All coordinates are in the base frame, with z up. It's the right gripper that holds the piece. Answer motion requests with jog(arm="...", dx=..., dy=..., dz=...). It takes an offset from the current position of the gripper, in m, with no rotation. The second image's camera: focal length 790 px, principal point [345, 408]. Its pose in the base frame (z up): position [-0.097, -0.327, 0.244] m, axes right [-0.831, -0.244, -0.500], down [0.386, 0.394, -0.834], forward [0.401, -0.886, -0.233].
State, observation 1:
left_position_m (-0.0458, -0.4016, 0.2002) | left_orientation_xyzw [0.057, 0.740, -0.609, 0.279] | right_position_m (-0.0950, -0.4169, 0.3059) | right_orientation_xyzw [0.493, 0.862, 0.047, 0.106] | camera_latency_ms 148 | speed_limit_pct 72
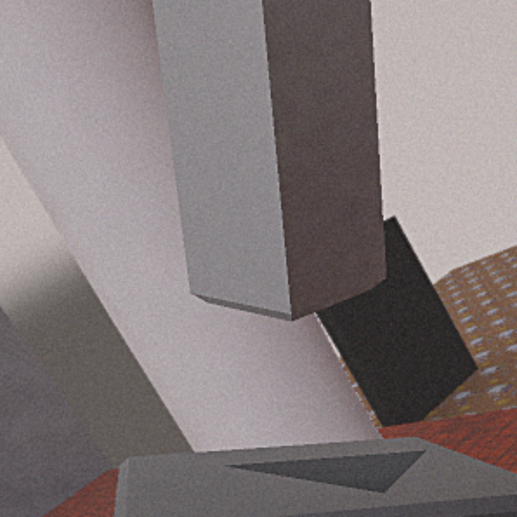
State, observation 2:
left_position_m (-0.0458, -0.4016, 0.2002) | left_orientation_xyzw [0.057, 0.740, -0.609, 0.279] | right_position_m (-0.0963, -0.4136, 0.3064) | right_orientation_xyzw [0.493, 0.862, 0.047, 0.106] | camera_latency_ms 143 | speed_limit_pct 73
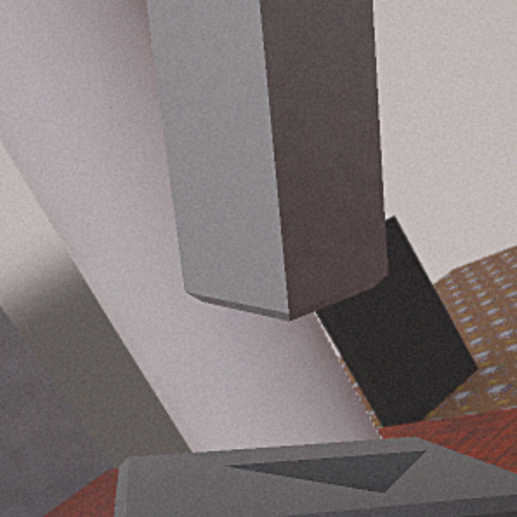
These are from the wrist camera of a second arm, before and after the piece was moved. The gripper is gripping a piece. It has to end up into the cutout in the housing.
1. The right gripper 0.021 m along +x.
jog(arm="right", dx=0.0210, dy=0.0000, dz=0.0000)
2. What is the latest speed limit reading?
73%
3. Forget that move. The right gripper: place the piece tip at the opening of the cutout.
jog(arm="right", dx=0.0014, dy=0.0069, dz=-0.0179)
